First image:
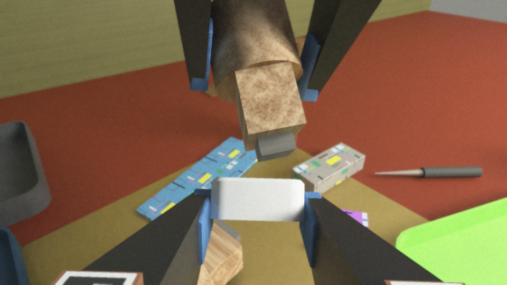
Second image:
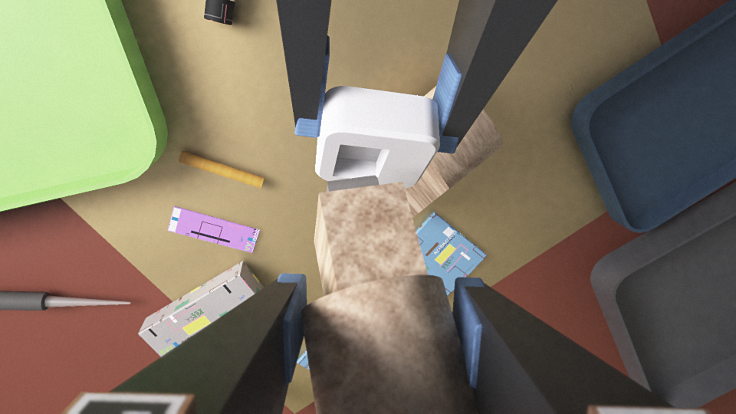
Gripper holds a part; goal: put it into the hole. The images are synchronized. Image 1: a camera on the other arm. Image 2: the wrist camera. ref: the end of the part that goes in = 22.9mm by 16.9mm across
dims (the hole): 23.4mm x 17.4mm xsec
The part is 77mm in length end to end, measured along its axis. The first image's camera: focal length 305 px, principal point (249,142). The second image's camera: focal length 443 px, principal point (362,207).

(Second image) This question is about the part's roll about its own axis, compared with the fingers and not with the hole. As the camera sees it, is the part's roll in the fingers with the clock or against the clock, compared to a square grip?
with the clock
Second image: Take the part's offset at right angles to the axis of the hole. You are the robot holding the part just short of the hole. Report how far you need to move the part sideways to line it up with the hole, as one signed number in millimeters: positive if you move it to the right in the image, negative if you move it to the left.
+3.6 mm
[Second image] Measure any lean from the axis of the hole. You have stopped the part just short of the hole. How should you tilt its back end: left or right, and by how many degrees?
Left, 13°
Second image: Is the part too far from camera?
No
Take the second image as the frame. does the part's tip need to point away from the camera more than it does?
yes
